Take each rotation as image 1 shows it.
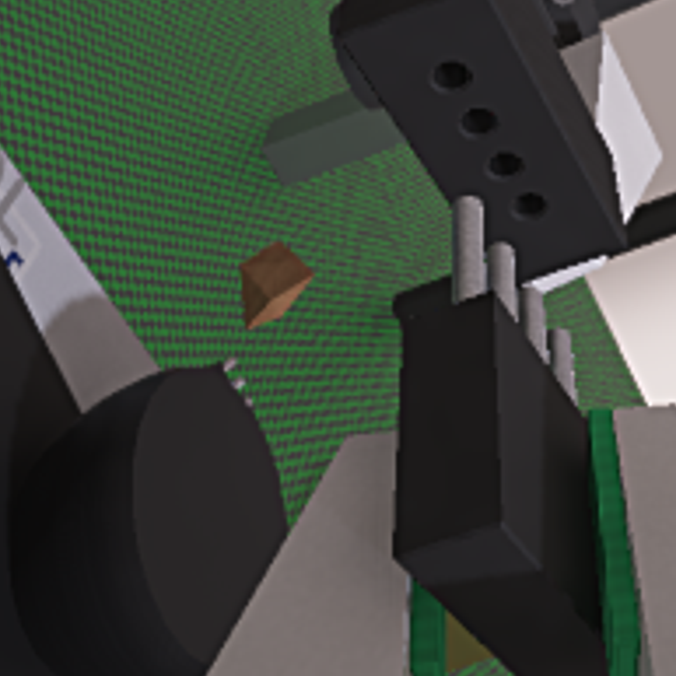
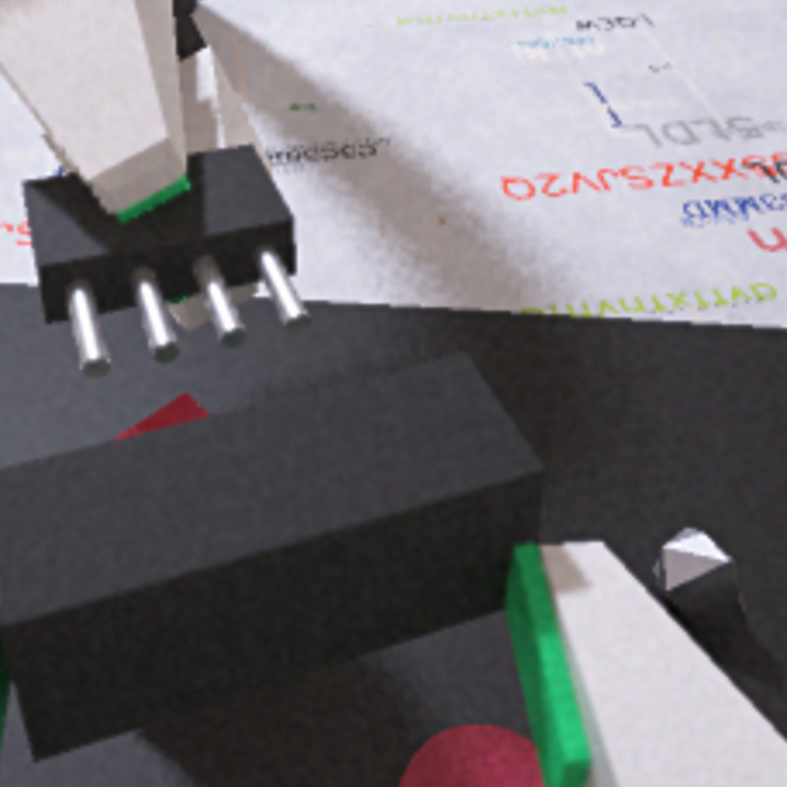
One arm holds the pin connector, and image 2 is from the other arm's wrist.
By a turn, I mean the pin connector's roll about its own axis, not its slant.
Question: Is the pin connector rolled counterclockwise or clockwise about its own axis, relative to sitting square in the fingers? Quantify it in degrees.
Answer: counterclockwise, 22°
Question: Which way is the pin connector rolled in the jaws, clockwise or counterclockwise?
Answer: counterclockwise
